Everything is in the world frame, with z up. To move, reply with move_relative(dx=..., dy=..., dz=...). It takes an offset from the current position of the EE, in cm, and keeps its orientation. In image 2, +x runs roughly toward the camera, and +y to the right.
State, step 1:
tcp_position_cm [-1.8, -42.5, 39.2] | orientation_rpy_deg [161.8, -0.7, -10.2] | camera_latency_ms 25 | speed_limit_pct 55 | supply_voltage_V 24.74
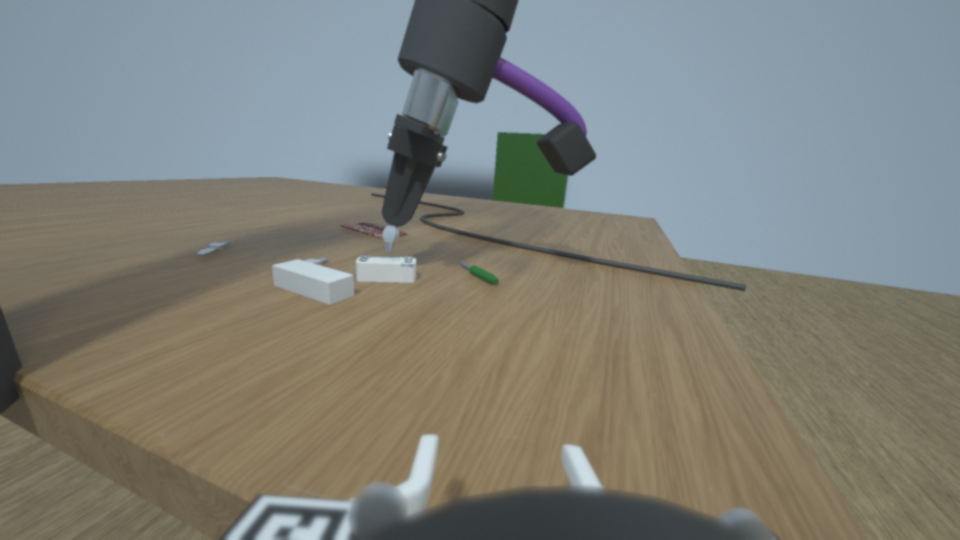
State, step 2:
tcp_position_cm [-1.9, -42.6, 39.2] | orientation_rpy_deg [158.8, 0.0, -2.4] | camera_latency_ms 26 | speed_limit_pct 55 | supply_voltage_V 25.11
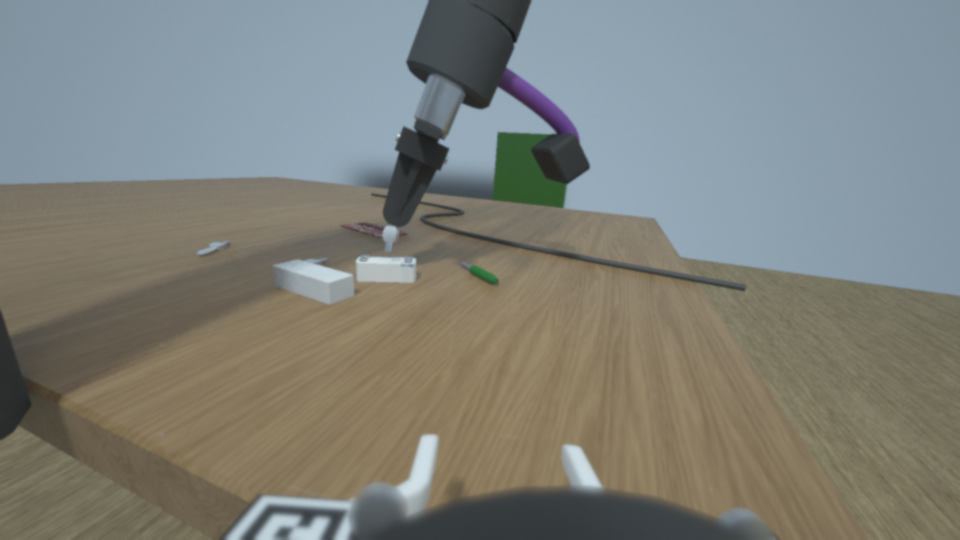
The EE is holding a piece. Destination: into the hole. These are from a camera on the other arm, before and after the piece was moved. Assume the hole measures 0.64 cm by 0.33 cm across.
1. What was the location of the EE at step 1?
[-1.8, -42.5, 39.2]
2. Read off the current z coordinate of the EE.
39.2
